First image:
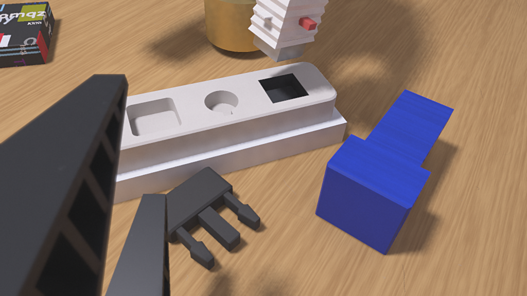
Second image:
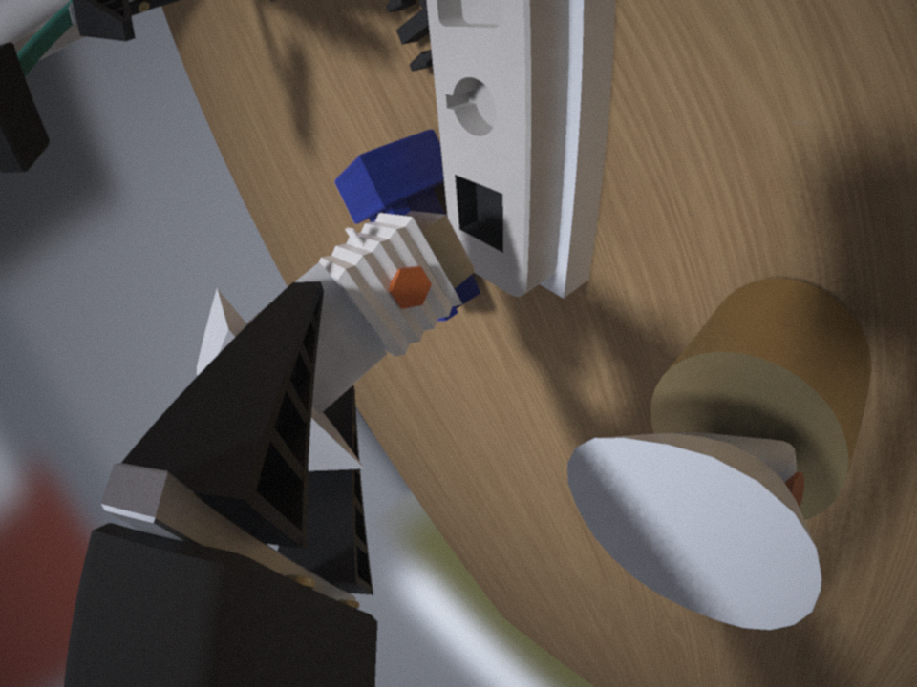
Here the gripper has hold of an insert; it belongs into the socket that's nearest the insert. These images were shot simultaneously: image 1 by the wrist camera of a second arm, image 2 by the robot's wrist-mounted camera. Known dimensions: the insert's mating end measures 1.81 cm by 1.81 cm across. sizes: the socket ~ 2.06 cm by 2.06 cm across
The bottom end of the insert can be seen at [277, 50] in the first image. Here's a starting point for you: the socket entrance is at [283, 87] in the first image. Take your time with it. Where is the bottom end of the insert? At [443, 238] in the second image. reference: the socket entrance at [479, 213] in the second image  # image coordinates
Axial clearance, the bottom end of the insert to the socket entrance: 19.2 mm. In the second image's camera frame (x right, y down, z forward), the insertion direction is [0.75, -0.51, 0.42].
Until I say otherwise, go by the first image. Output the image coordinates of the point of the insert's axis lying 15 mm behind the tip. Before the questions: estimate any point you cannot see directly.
[285, 22]

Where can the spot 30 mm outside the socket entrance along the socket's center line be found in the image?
[288, 36]

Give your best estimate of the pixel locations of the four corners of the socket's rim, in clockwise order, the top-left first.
[257, 80], [292, 73], [309, 95], [272, 103]

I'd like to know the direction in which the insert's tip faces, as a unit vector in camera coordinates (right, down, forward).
[-0.24, 0.73, 0.64]

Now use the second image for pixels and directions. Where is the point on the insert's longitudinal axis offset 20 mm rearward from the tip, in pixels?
[387, 283]

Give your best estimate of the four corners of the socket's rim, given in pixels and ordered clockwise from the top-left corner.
[454, 174], [502, 193], [503, 253], [459, 229]

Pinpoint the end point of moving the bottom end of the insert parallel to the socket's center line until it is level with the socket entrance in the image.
[493, 213]

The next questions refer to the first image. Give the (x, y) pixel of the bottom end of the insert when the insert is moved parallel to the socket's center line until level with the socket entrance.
[274, 81]

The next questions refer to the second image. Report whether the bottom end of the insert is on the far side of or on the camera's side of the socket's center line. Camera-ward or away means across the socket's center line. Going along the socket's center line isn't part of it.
Camera's side

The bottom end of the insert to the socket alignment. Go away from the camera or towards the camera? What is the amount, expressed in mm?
6.2 mm away

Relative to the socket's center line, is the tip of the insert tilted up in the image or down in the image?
Up

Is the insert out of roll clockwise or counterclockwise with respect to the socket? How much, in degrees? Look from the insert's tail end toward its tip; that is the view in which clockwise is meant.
18° counterclockwise

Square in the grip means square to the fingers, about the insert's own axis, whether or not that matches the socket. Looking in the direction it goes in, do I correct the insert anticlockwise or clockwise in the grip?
clockwise

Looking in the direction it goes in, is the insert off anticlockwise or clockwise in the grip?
anticlockwise

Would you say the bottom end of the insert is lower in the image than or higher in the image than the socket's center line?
Lower

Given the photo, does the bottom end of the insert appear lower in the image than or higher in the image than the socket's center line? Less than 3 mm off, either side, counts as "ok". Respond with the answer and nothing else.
ok

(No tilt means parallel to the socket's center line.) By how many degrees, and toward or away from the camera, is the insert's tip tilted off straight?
8 degrees, toward the camera.

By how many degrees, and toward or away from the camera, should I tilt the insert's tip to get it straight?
8 degrees, away from the camera.
